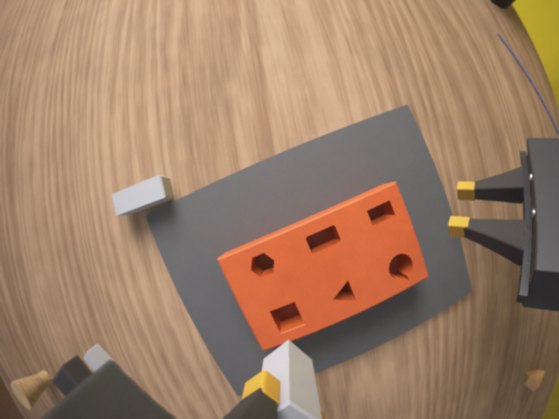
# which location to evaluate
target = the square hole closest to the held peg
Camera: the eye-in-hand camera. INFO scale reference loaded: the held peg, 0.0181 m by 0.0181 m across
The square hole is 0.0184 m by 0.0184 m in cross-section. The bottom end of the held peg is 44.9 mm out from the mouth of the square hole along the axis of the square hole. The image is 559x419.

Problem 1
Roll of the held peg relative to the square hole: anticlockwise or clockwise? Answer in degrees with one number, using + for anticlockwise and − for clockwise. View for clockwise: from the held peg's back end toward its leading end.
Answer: 20
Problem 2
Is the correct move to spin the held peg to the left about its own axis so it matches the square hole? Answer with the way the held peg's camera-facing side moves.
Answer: No
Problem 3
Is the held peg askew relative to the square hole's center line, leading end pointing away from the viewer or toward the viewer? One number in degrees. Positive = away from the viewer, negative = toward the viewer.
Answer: 0
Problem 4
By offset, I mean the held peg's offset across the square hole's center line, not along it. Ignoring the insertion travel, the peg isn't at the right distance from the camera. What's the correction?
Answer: Bring it closer to the camera.
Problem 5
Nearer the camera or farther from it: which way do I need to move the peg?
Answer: Nearer the camera.
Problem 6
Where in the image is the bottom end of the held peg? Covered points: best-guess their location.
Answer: (287, 358)
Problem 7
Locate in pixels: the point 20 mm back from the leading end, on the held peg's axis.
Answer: (288, 380)
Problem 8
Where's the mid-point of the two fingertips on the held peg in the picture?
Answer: (286, 400)
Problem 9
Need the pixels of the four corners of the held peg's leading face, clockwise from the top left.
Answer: (266, 357), (288, 341), (308, 358), (287, 374)
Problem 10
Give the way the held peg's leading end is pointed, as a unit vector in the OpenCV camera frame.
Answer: [0.00, 0.00, 1.00]
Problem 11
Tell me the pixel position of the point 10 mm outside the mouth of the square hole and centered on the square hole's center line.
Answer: (287, 324)
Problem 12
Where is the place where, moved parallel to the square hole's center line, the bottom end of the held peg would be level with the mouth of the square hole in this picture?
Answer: (287, 324)
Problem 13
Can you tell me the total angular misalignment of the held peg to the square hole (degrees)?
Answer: 0°
